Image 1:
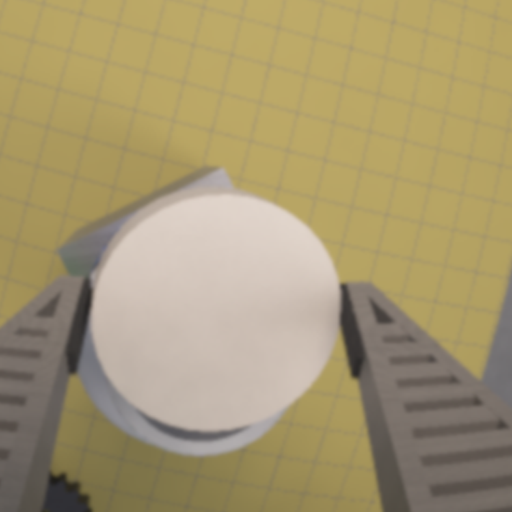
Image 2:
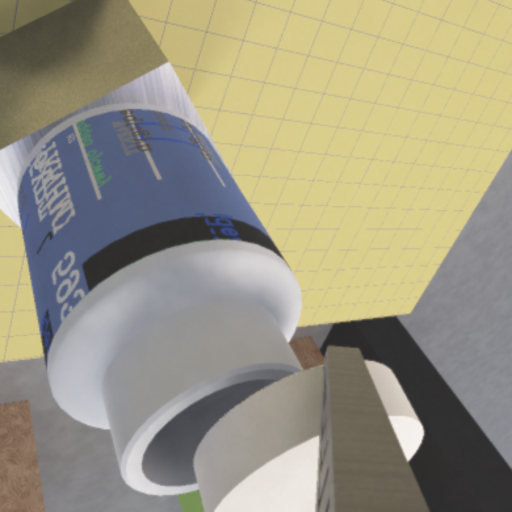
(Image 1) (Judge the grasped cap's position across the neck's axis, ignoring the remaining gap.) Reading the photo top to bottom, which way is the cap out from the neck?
Toward the top

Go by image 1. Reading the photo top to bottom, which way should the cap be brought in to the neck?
Toward the bottom

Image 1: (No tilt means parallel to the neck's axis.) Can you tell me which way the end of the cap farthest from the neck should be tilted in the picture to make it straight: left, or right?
Left

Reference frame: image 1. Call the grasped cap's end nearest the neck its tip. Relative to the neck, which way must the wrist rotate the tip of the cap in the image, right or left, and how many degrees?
Right, 4 degrees

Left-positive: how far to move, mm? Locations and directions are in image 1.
0.8 mm

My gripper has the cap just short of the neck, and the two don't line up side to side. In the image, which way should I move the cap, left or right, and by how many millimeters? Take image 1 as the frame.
Left, 0.8 mm

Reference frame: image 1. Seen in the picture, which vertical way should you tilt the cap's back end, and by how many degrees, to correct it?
Up, 5°

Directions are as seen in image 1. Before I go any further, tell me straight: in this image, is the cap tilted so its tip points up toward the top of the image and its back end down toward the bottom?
Yes

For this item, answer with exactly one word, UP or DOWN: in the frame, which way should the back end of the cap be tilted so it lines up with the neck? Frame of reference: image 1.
UP
